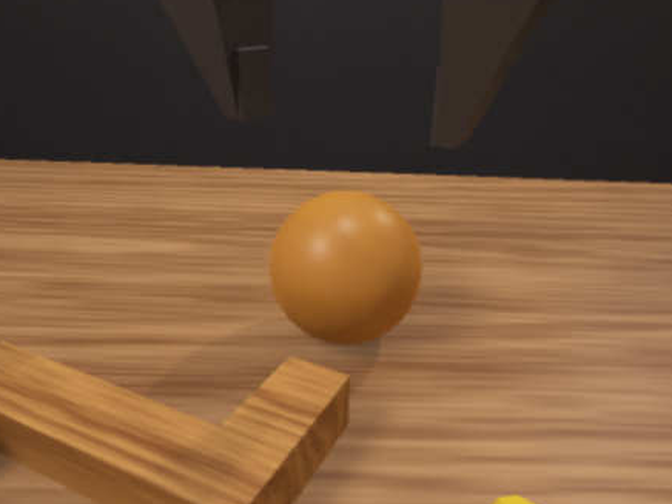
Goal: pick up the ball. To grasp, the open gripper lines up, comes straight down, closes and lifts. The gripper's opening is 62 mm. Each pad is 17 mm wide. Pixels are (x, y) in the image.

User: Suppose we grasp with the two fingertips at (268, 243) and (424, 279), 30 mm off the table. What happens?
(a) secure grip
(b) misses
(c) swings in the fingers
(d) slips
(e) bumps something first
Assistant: a
